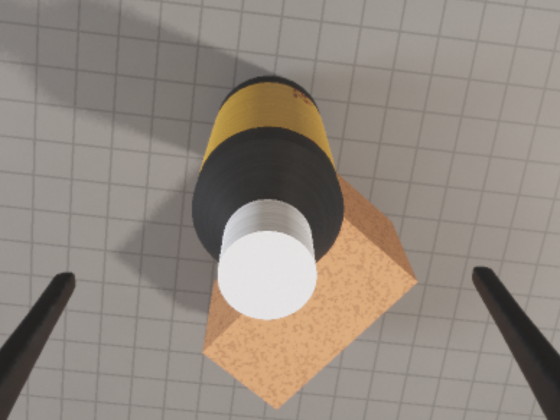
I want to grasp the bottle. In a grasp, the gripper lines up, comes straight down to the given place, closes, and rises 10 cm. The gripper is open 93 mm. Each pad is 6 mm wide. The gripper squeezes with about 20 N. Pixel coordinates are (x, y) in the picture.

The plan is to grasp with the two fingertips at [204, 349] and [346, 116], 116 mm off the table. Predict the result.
It's held firmly, and lifts cleanly.
